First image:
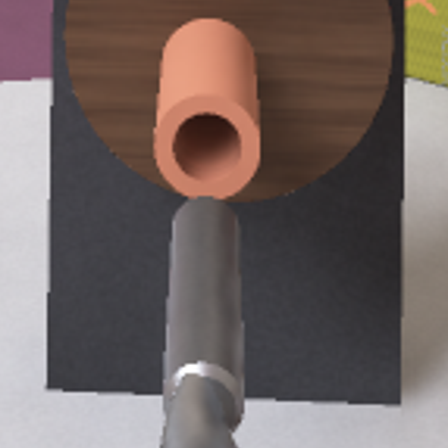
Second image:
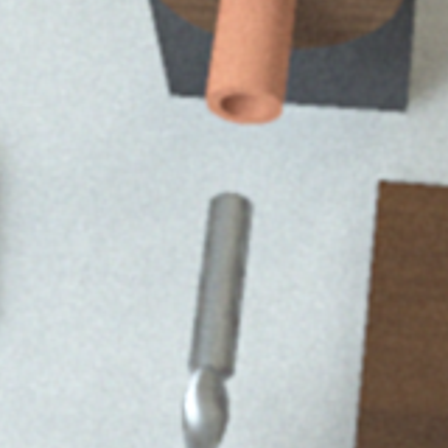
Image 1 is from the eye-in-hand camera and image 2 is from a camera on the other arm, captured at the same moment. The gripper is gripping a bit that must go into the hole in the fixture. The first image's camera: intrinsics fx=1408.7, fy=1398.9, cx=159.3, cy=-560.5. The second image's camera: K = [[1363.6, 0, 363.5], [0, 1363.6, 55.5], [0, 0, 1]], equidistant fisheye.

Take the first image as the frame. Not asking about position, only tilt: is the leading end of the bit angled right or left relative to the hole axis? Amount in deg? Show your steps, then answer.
Leading end at [205, 225]
30 mm back along its center line: [203, 424]
If it were straight, that would be at [202, 424]
The difference has a component of 0.7 px right
At about 12.22 px/mm, that's 0.7 / 12.22 = 0.1 mm
Its back end leans asin(0.1 / 30) = 0° that way
Answer: 0 deg

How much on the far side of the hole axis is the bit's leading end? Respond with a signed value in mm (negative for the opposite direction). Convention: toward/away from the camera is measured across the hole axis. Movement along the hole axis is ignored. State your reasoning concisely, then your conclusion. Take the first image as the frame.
The first image: leading end at [205, 225], hole at [207, 147]
The second image: leading end at [231, 200], hole at [244, 106]
Let g be the gap along the axis, d the offset away from the first image's camera, and s the offset to the right in the first image
s ≈ 0.0 mm
In the first image it looks 7.3 mm out along the axis: 0.44 g + 0.9 d = 7.3
In the second image it looks 14.4 mm out along the axis: 0.88 g + 0.47 d - 0.06 s = 14.4
Solving: g = 16.3 mm, d = 0.2 mm
Answer: +0.2

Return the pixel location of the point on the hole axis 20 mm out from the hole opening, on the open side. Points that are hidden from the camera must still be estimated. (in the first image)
[205, 244]

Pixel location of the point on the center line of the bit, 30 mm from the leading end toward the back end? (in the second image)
[208, 388]

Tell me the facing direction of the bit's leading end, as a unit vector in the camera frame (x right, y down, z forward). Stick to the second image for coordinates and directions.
[0.07, -0.85, 0.52]

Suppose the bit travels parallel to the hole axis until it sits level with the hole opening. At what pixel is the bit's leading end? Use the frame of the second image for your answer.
[244, 106]

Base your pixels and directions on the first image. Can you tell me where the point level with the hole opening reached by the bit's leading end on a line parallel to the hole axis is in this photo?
[207, 148]
